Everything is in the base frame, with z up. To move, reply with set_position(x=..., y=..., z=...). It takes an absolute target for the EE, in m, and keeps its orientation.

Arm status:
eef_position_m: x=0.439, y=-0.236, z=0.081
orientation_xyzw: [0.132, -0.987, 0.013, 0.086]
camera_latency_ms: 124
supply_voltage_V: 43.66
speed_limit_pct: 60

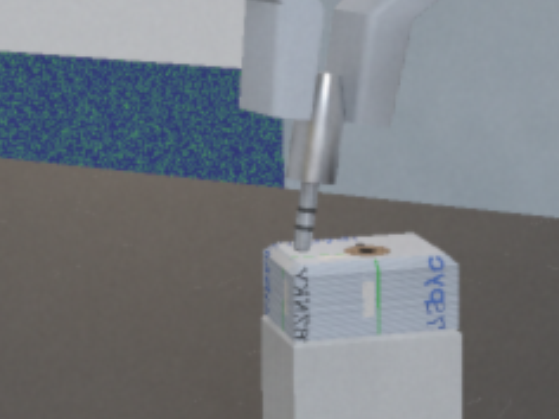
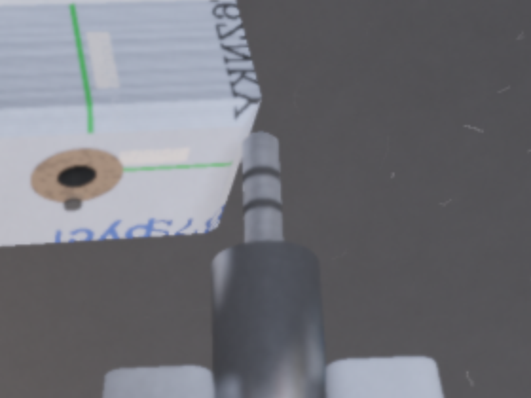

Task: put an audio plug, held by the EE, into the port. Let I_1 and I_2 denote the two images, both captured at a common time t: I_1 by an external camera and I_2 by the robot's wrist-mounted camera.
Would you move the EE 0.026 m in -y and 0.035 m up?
set_position(x=0.439, y=-0.262, z=0.116)

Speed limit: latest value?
60%
